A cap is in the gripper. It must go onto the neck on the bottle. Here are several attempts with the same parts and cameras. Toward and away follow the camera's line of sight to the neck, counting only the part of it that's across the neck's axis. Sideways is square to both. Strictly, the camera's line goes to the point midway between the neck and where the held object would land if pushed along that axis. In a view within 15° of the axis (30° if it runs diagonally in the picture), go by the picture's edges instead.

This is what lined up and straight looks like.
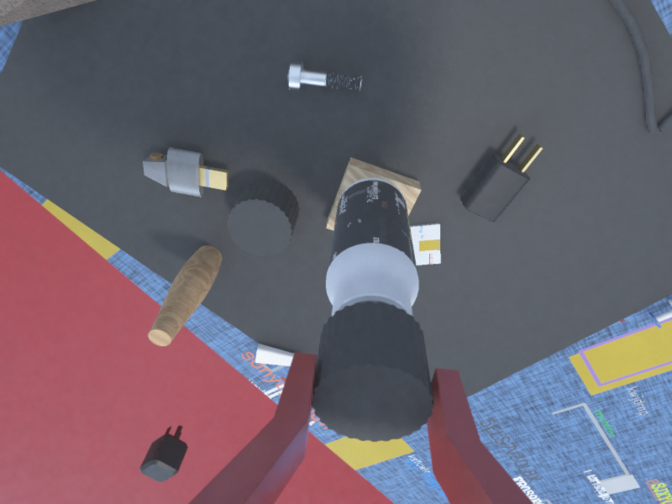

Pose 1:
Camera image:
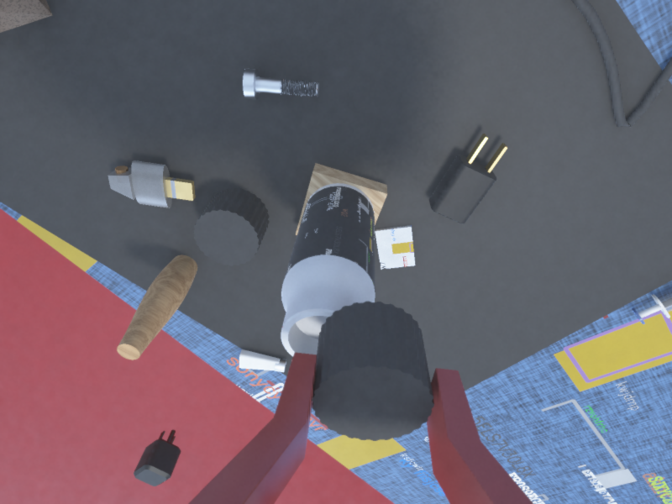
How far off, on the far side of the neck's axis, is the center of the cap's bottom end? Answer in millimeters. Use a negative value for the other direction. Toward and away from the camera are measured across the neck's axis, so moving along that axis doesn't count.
-5.0
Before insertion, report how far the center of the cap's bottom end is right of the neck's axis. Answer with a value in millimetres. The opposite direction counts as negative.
+19.4
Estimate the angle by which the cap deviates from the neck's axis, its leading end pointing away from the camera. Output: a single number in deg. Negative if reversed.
0.0
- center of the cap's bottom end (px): (370, 340)
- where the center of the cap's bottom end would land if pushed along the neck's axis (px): (370, 336)

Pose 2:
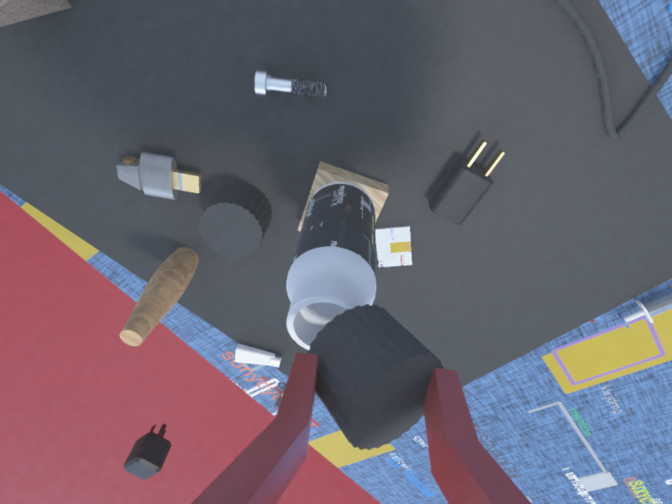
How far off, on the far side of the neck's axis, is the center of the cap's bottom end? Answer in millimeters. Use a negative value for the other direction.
-4.2
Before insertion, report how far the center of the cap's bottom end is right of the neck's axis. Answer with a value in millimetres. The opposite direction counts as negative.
+11.0
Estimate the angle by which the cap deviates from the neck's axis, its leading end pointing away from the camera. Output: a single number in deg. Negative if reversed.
+5.0
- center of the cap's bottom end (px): (350, 348)
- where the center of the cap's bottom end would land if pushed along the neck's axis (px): (352, 322)

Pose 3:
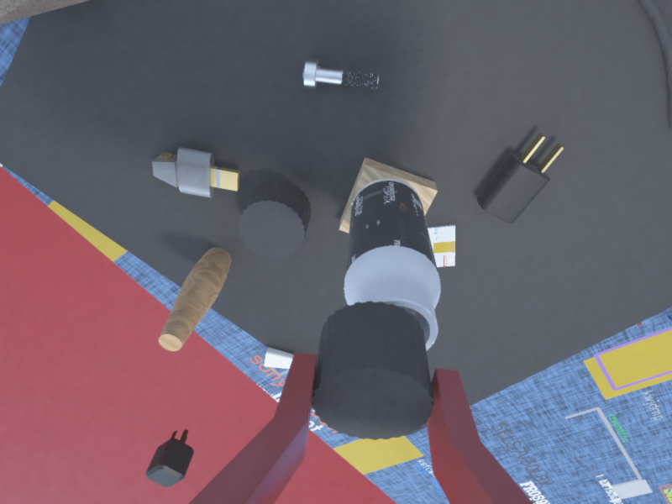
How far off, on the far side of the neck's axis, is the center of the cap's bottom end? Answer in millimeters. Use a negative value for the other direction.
+0.4
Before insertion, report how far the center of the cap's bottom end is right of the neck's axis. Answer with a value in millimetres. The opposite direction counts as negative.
-9.0
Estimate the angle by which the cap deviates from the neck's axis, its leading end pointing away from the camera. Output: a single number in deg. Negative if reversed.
-2.8
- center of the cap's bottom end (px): (371, 339)
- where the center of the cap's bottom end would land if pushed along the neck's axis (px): (371, 333)

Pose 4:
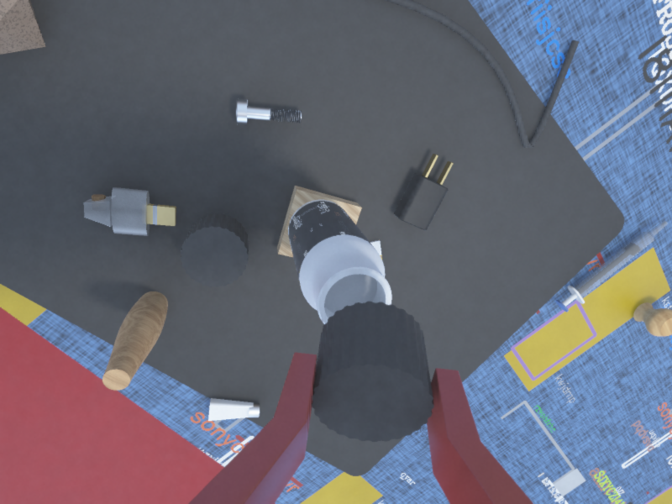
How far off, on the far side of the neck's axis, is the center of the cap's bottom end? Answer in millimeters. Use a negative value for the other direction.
+5.2
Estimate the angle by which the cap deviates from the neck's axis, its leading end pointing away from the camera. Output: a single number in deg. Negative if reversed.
-5.4
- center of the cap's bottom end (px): (371, 341)
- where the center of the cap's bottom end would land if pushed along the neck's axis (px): (358, 312)

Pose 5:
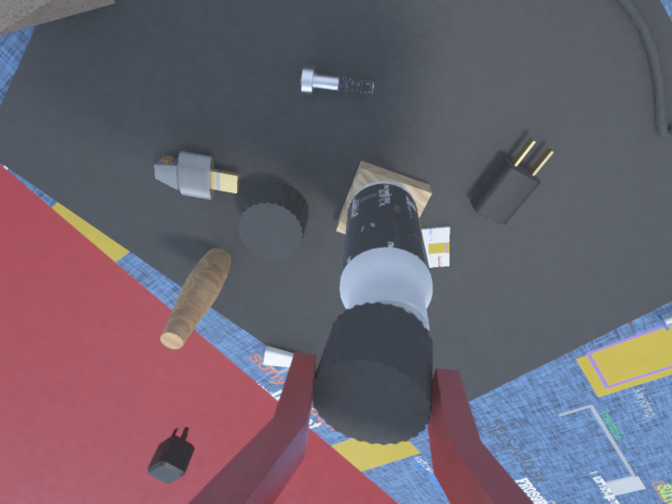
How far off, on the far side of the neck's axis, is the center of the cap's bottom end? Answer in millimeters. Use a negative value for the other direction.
-1.3
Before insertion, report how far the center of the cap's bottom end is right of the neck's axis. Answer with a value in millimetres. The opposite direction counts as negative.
-3.1
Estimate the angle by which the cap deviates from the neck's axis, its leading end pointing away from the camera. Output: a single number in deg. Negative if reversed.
+3.6
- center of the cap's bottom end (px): (380, 343)
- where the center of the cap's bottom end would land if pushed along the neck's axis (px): (380, 328)

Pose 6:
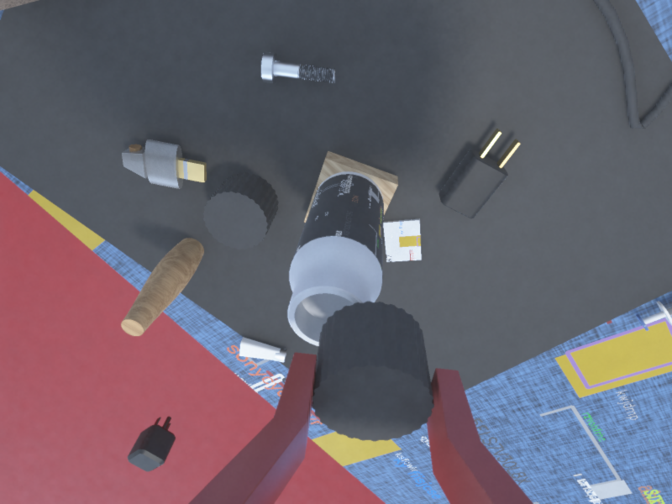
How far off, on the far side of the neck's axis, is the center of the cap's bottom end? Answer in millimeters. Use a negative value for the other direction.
+1.7
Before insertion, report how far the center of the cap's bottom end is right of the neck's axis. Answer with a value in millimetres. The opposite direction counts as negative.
+18.2
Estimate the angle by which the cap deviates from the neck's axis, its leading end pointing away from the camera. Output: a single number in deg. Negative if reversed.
-0.4
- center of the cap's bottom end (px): (371, 340)
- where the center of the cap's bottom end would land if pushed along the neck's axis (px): (371, 328)

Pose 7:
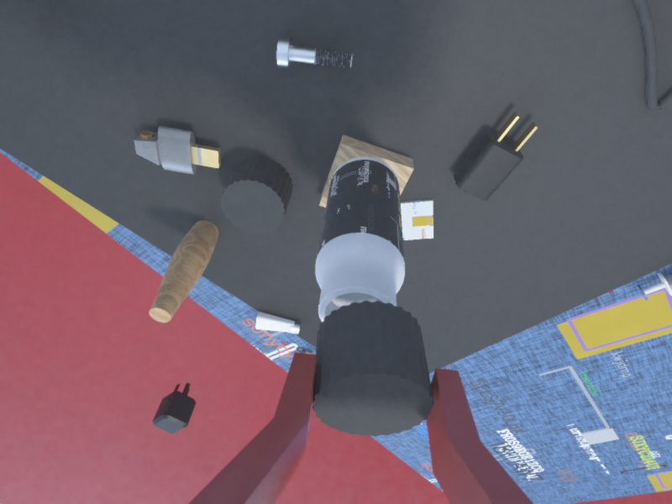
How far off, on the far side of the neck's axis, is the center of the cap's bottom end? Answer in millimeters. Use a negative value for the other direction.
-6.2
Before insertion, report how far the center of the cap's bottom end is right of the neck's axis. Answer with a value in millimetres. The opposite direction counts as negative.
+5.2
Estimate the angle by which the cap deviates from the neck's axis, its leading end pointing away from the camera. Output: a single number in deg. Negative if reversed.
-0.1
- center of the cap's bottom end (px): (368, 336)
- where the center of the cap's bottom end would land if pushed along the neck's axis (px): (369, 306)
